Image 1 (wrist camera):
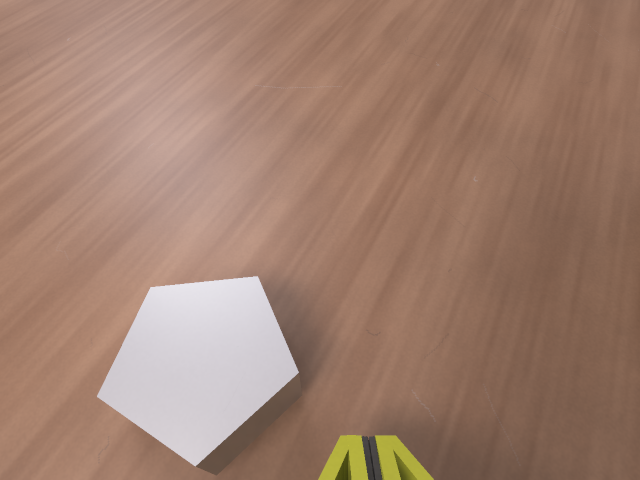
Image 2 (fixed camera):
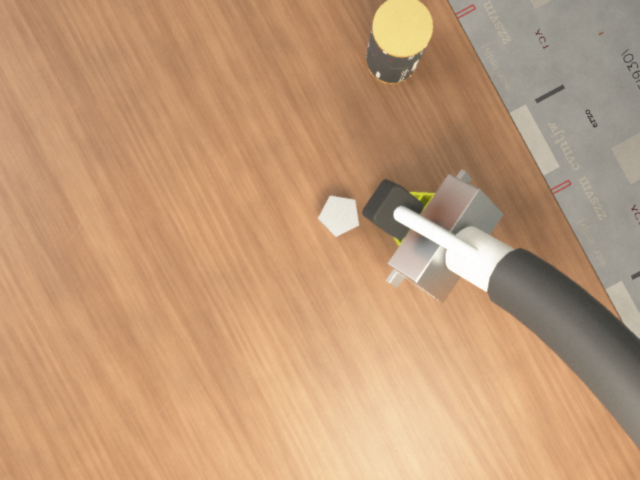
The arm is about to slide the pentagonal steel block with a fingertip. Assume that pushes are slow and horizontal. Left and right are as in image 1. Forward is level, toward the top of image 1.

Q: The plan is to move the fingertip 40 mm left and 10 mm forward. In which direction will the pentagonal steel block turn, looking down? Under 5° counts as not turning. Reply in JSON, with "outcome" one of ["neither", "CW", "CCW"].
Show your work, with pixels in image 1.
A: The push goes from (366, 472) to (179, 420).
In image 1, it goes mostly left.
The center of mass is at (210, 366).
The push's line passes below the center of mass.
Pushing left, below the center of mass, turns it clockwise.
Answer: {"outcome": "CW"}
